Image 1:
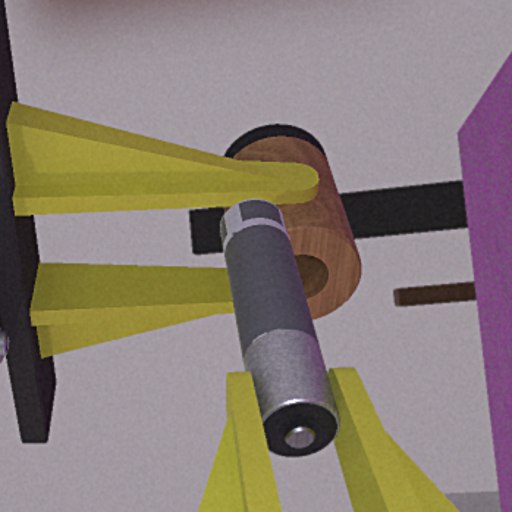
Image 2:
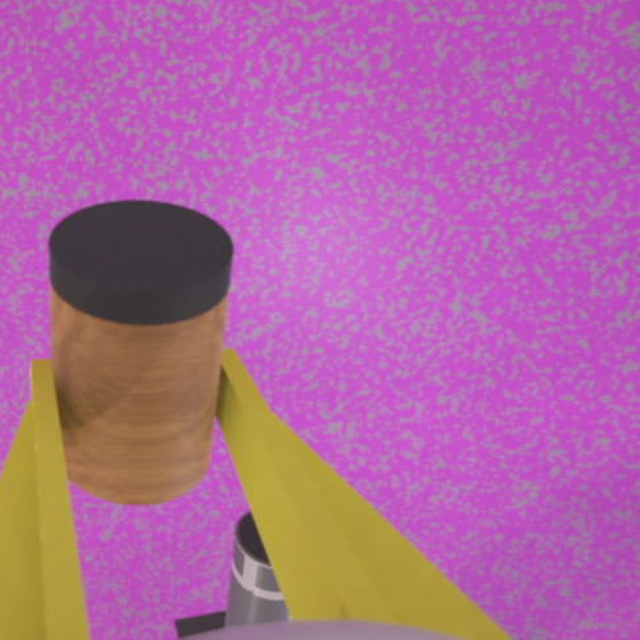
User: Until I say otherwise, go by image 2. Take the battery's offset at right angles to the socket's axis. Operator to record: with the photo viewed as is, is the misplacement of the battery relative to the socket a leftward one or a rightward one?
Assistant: Rightward

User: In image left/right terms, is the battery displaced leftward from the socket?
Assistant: No

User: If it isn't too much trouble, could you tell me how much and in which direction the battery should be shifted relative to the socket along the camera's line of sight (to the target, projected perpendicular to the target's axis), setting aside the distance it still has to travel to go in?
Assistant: 4 mm away from the camera
